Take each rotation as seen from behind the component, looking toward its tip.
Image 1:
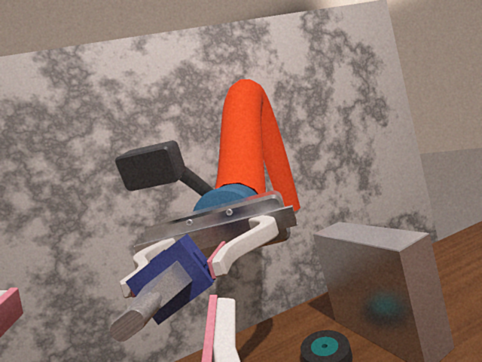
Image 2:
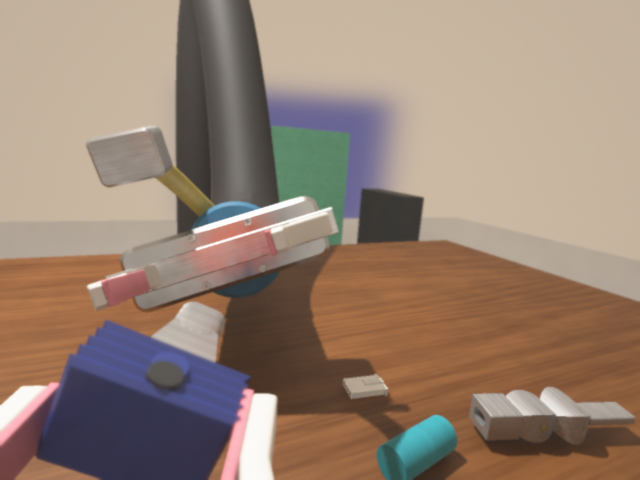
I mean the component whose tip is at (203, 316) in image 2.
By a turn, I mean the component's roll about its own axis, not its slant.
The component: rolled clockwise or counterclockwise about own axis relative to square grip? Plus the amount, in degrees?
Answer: clockwise, 23°
